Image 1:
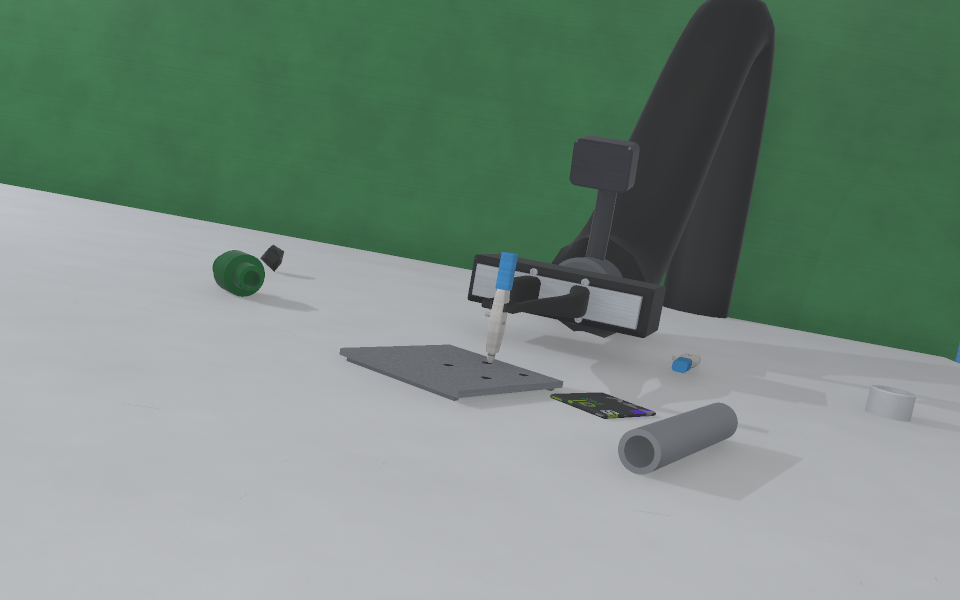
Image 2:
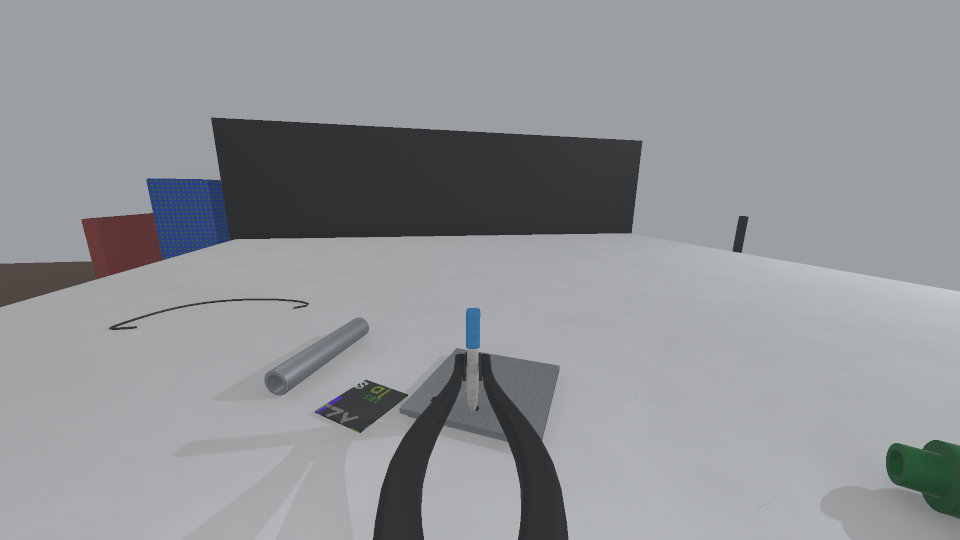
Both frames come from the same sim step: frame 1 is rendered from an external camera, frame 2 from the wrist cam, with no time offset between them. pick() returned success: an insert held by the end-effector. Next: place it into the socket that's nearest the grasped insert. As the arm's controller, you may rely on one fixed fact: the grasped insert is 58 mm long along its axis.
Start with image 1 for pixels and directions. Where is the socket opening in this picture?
(486, 363)
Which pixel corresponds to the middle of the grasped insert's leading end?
(490, 362)
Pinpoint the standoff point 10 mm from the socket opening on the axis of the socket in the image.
(490, 344)
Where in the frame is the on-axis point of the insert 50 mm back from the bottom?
(507, 268)
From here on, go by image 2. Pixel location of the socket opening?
(474, 408)
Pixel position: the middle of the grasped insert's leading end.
(472, 410)
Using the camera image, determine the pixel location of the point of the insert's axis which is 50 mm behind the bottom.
(473, 325)
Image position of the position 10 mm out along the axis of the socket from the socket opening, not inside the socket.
(474, 392)
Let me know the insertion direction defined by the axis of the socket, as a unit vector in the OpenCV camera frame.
[-0.01, 0.97, 0.23]
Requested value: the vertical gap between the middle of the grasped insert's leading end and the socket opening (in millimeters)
0.2 mm
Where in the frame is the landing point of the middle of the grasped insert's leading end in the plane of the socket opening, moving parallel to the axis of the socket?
(472, 411)
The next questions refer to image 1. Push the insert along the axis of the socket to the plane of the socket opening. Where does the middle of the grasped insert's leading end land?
(490, 362)
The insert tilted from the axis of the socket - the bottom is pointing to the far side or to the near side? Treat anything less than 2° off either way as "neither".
neither
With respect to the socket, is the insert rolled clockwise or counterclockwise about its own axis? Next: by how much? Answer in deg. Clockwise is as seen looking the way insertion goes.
Can't tell exactly from this view: somewhere between 13° clockwise and 31° counterclockwise. A closer look or another angle would help.
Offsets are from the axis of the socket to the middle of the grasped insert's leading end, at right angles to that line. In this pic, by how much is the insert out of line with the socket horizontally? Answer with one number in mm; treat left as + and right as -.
-1.8 mm
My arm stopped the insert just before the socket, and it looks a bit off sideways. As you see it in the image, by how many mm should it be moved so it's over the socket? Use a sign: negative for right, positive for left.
+1.8 mm
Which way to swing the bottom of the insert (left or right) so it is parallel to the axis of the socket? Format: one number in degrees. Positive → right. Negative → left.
0
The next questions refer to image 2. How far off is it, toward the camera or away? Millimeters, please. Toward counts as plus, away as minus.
+2.6 mm
